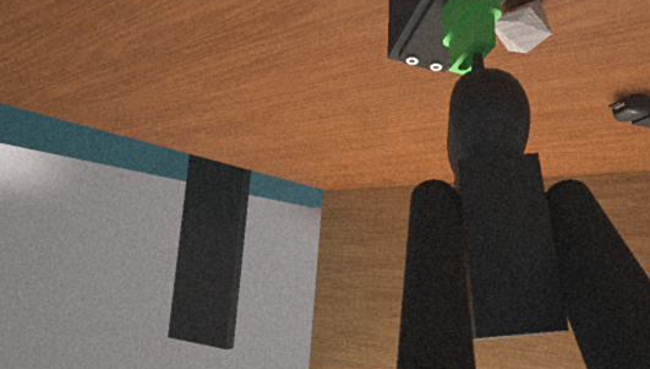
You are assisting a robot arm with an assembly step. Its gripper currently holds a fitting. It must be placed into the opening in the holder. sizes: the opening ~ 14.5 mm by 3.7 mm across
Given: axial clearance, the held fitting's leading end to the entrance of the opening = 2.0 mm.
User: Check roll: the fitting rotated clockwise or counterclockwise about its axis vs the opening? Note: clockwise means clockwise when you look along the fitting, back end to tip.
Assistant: counterclockwise
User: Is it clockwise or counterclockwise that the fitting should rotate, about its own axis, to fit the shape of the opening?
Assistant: clockwise
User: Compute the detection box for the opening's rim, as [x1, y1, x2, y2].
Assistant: [455, 44, 488, 71]
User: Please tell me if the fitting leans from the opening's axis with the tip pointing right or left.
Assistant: left
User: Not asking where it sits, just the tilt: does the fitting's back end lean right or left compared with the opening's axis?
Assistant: right
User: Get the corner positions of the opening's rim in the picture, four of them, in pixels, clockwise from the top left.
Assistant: (477, 44), (488, 47), (465, 71), (455, 69)
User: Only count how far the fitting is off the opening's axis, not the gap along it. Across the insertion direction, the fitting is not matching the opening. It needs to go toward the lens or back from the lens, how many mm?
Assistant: Toward the lens, 1 mm.
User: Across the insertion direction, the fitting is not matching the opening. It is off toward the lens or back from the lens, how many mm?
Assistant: Back from the lens, 1 mm.
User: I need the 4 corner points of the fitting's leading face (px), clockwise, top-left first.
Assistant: (473, 52), (482, 52), (478, 78), (469, 78)
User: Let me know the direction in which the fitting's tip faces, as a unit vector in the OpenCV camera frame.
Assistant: [-0.08, -0.95, 0.30]
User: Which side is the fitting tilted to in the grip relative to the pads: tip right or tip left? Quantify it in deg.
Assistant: 5 deg left
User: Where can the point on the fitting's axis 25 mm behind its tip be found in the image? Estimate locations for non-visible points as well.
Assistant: (485, 136)
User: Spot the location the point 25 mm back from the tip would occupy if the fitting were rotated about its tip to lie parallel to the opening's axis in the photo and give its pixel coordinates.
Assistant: (477, 139)
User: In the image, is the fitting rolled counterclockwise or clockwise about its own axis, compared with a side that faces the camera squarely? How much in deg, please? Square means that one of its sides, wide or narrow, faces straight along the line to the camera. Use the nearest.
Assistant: 10 deg clockwise
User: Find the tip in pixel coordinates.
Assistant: (476, 66)
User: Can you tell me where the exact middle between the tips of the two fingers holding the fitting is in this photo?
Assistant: (498, 216)
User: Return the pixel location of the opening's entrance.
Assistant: (471, 58)
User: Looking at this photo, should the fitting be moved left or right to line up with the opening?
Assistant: It should be moved left.
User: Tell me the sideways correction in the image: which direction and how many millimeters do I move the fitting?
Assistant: Left, 1 mm
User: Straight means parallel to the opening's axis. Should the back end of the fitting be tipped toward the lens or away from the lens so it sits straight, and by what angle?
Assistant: Away from the lens, 4°
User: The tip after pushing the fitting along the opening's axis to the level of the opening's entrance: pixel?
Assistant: (475, 60)
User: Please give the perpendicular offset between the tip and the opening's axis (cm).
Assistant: 0.2
